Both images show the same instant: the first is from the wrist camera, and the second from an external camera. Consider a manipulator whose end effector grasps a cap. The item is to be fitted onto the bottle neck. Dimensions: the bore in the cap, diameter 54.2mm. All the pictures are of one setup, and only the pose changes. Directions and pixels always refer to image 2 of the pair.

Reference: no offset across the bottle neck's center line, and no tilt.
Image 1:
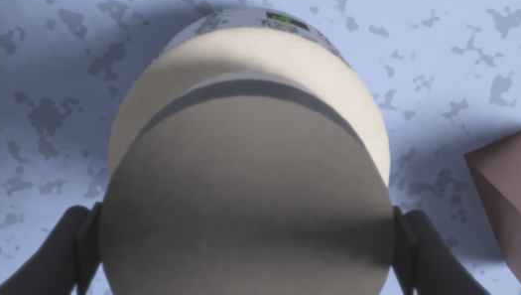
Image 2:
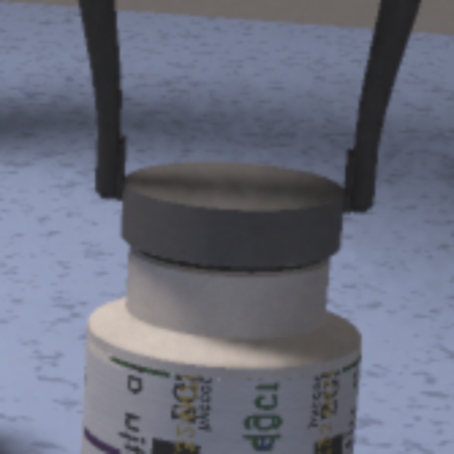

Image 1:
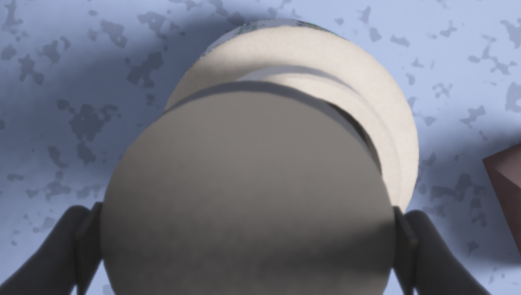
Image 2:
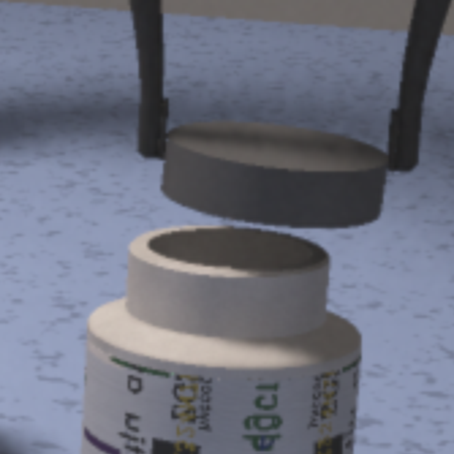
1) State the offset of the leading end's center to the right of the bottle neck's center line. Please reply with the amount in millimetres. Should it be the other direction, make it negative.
9.7
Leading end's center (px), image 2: x=269, y=201

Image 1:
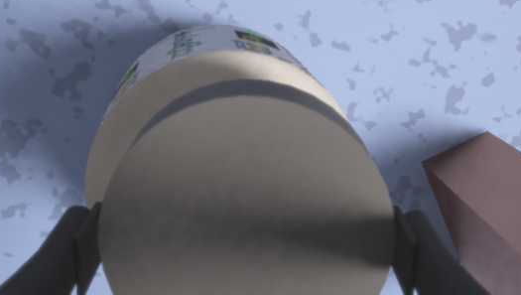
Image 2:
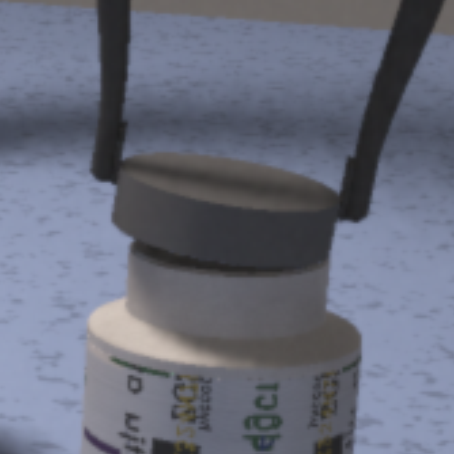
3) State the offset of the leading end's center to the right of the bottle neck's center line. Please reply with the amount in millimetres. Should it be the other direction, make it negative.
-2.7
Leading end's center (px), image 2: x=219, y=236

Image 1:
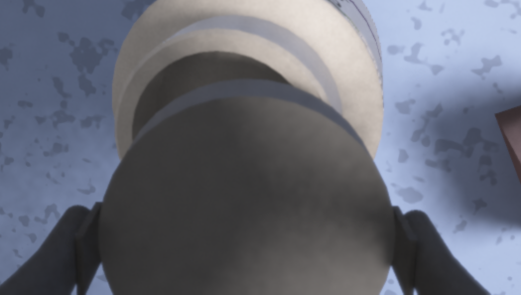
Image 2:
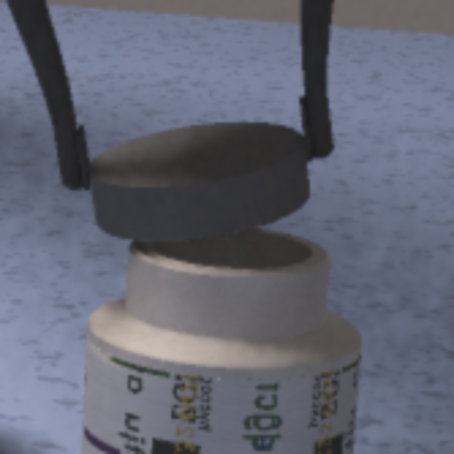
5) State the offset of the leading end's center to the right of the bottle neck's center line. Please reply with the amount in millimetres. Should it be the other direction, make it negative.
-7.8
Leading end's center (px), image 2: x=202, y=206

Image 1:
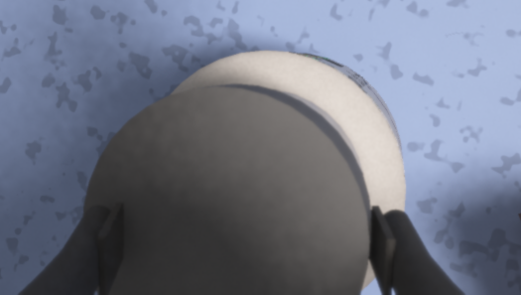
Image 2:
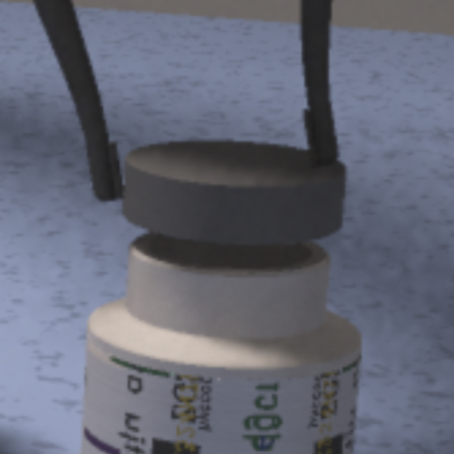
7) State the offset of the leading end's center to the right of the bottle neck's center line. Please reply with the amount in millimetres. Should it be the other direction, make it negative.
0.0
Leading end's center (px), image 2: x=231, y=218

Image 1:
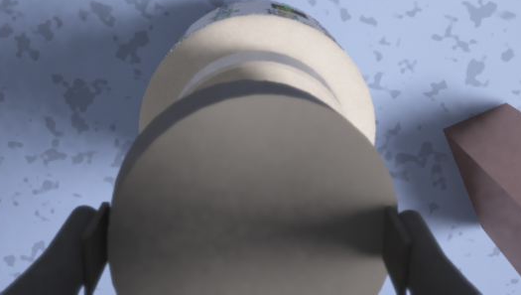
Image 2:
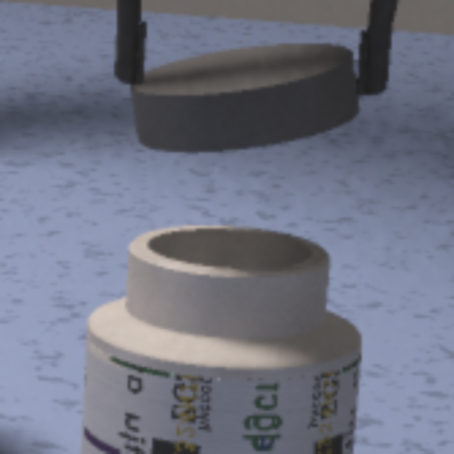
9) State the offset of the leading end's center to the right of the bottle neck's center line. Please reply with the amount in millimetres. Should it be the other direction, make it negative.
2.6
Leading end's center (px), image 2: x=247, y=124
